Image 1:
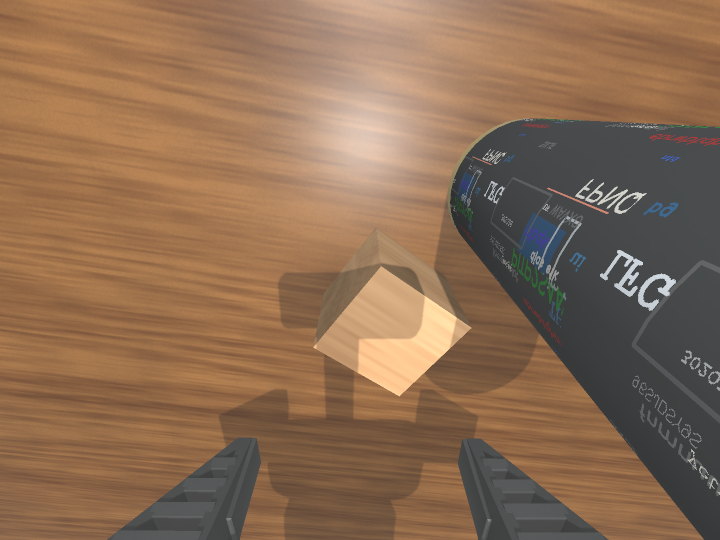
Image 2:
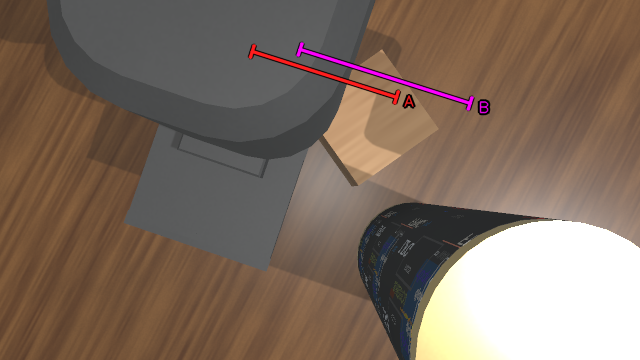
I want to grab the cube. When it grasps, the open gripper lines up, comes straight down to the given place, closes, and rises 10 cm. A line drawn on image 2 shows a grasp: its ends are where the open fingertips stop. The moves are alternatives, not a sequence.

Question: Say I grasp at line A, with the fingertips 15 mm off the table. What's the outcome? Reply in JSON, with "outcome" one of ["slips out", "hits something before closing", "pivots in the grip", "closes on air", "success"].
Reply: {"outcome": "hits something before closing"}

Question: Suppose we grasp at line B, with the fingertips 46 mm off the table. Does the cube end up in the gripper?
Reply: No

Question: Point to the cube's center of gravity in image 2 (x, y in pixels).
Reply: (365, 124)
